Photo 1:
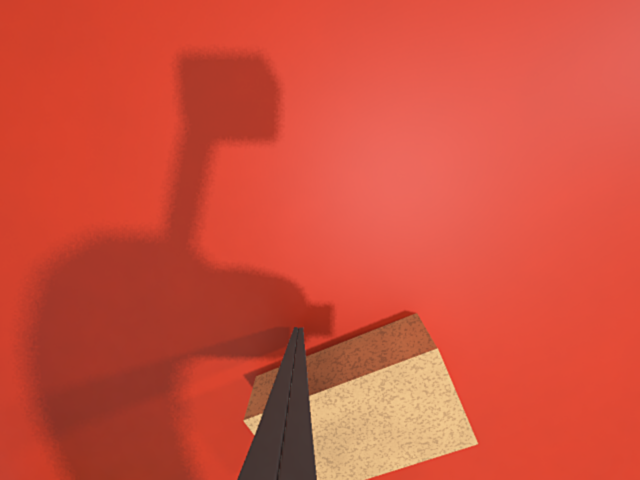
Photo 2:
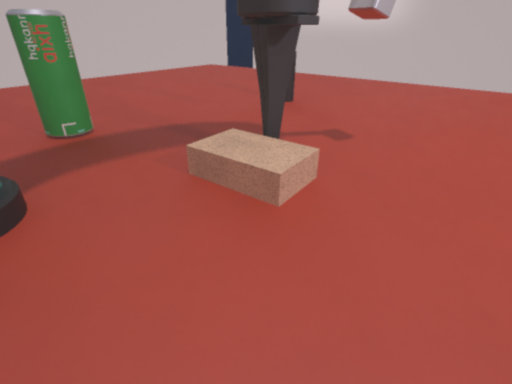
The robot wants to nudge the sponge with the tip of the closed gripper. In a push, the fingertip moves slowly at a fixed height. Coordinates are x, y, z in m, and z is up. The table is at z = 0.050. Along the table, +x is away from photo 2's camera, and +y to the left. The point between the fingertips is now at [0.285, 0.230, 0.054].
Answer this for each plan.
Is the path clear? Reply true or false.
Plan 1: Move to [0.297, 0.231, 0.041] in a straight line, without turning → false
